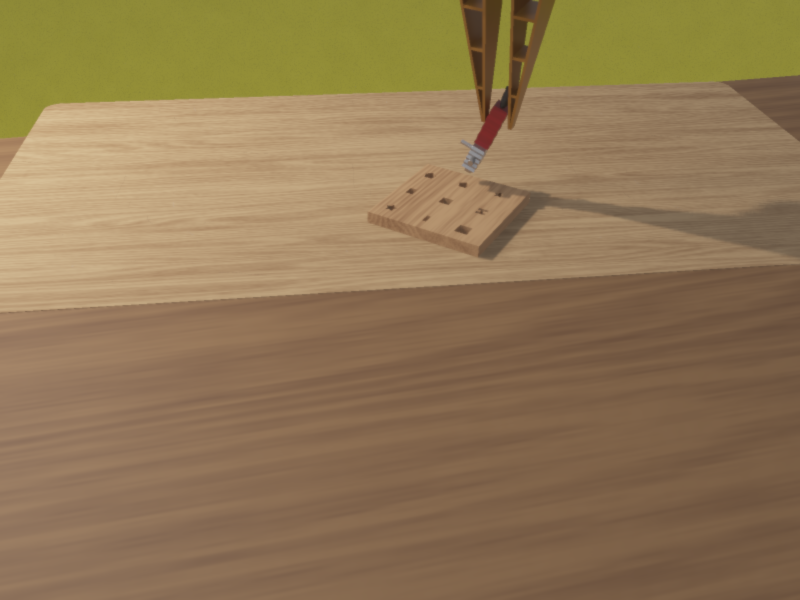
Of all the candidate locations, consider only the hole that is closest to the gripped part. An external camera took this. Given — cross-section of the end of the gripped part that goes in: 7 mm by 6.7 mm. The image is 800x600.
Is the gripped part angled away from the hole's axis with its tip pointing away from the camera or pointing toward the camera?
Away

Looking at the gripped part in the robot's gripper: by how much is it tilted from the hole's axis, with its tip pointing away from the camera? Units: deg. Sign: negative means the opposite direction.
6

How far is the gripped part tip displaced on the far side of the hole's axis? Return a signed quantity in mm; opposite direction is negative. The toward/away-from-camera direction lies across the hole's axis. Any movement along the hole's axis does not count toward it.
5.3

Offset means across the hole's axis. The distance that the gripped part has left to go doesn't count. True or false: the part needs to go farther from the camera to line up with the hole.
False

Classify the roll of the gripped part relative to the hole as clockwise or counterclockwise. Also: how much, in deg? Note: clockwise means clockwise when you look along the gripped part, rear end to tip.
Can't tell exactly from this view: somewhere between 14 degrees clockwise and 28 degrees counterclockwise. I'd look again from closer, or from another side.

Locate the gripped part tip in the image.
(468, 170)

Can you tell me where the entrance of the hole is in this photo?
(463, 185)

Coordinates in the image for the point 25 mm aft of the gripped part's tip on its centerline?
(485, 138)

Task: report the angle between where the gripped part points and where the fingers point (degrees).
22

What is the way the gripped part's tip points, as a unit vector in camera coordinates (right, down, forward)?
[-0.36, 0.67, 0.65]

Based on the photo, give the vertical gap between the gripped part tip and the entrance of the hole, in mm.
8.0

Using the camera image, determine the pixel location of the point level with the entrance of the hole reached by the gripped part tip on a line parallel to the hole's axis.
(467, 181)

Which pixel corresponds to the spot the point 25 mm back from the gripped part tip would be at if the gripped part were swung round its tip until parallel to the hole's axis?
(471, 133)

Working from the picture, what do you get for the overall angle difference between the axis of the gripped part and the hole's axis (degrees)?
22
